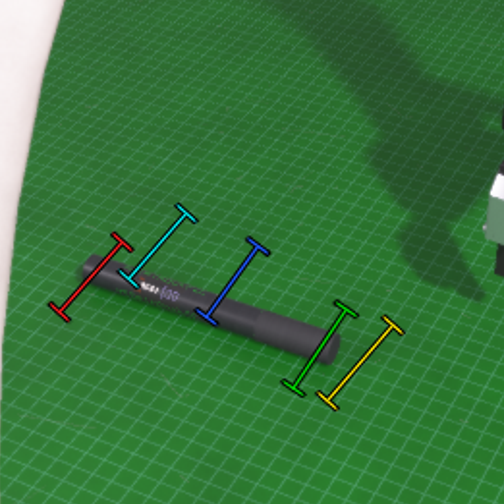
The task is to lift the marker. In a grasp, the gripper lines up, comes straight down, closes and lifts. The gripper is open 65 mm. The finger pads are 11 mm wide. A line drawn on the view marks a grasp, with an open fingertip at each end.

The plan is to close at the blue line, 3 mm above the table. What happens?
A finger hits the marker on the way in.
